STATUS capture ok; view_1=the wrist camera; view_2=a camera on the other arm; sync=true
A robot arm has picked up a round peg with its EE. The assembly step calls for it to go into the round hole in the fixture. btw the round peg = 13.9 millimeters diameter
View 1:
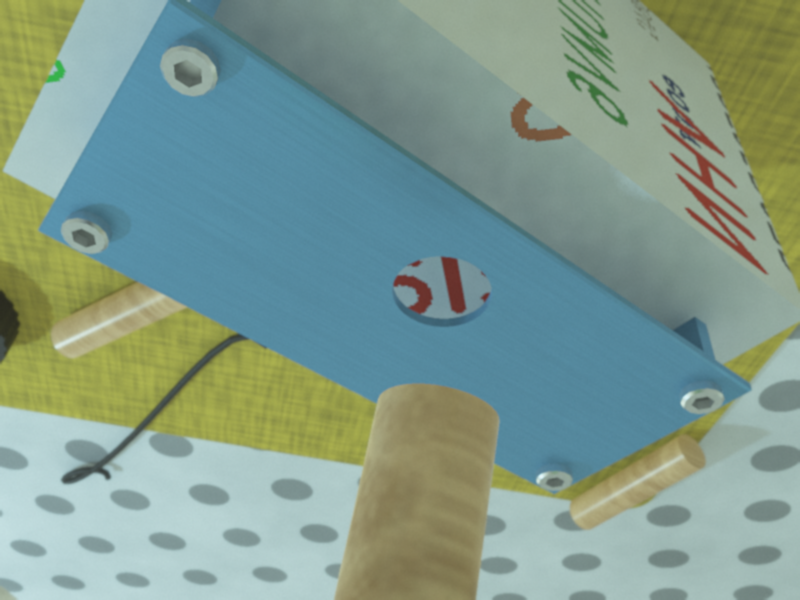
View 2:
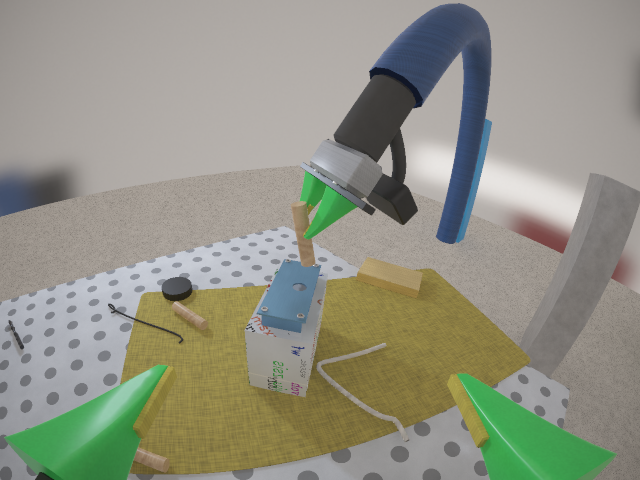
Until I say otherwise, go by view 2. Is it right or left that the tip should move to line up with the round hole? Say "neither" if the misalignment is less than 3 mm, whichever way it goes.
Left
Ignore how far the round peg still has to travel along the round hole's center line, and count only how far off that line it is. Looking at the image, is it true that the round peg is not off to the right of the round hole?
No
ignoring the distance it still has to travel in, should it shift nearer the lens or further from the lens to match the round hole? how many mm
nearer the lens, 3.3 mm
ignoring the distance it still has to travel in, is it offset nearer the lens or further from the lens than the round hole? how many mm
further from the lens, 3.3 mm
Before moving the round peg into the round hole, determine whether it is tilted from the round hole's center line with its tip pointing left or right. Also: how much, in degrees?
Right, 13 degrees
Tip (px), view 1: (438, 412)
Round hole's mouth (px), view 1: (441, 293)
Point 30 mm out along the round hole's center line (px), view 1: (432, 476)
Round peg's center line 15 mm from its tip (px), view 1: (414, 544)
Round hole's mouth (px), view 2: (299, 286)
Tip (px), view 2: (308, 263)
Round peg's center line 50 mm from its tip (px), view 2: (300, 213)
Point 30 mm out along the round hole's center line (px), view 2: (301, 260)
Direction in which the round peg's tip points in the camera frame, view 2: [0.13, 0.90, 0.42]
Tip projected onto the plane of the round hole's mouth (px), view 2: (306, 285)
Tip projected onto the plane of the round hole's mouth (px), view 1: (445, 256)
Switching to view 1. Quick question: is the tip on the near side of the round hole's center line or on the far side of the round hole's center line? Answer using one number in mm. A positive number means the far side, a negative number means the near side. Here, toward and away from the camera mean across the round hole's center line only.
-7.1
